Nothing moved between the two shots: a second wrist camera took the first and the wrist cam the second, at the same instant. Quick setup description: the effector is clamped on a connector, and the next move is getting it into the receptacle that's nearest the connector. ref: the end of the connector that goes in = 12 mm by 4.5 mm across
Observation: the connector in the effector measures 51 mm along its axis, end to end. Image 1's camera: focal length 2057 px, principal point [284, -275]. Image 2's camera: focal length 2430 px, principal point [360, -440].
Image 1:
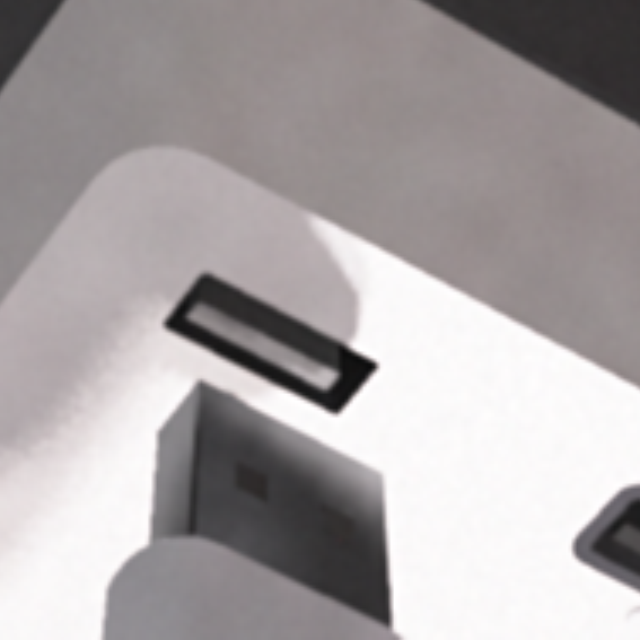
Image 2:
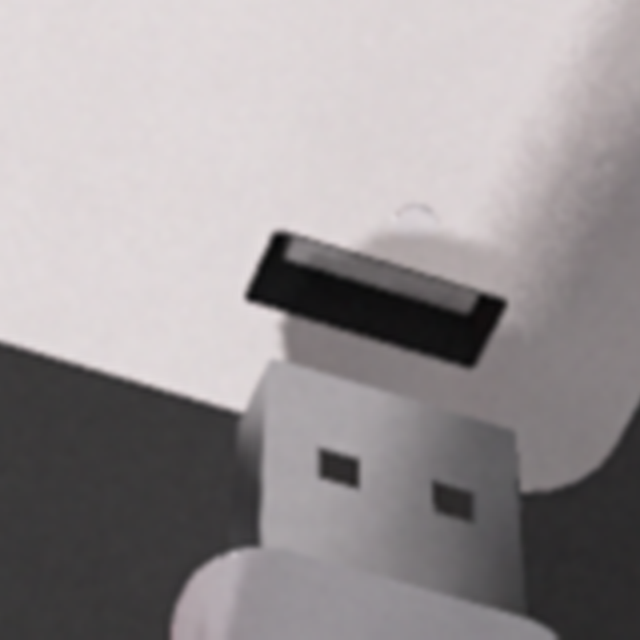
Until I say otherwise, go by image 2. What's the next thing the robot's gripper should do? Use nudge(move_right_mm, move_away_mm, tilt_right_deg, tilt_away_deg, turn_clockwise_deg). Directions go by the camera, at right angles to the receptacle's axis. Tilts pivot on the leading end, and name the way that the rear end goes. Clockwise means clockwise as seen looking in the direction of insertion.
nudge(0.0, 0.0, 0, 0, 0)
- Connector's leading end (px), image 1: [271, 450]
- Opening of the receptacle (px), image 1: [271, 345]
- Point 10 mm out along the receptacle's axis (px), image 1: [270, 472]
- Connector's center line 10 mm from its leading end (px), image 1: [270, 597]
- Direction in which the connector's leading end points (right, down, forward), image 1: [0.00, -0.40, 0.92]
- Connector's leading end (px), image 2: [376, 426]
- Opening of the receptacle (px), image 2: [375, 300]
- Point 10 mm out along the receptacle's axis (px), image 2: [377, 451]
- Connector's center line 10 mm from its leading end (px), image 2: [378, 601]
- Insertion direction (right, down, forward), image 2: [0.00, -0.40, 0.92]
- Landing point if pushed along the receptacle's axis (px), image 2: [375, 300]
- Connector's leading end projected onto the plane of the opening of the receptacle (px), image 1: [272, 344]
